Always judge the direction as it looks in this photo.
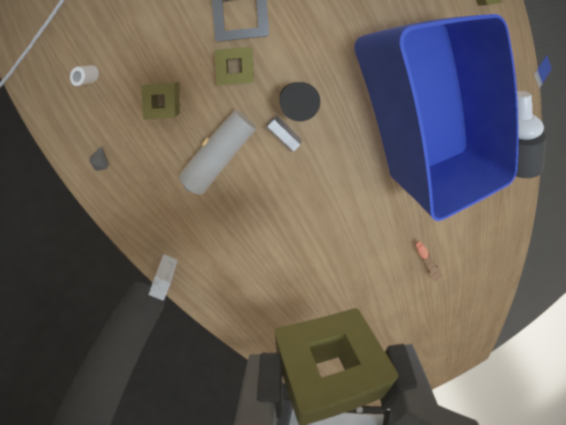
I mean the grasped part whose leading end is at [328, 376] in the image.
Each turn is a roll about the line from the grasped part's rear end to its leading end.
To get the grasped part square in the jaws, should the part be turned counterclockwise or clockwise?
clockwise

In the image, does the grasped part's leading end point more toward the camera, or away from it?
away

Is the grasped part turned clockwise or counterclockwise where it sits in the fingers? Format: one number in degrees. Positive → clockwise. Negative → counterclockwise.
-15
